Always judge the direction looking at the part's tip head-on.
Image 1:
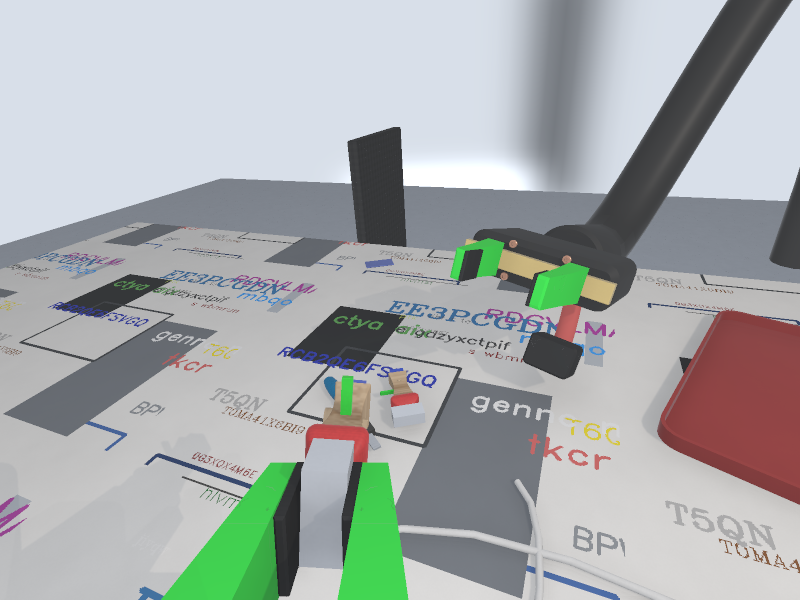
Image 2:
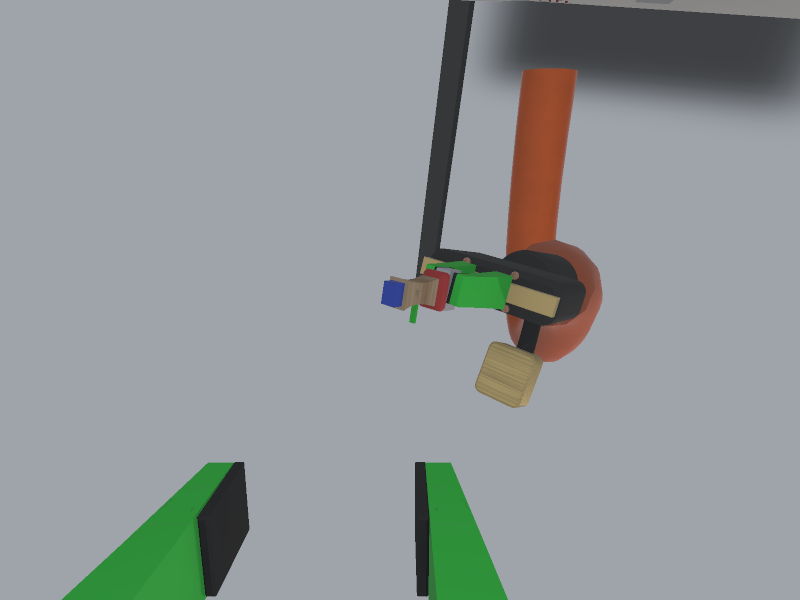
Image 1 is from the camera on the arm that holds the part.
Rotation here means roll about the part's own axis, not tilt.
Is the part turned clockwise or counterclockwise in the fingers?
Counterclockwise
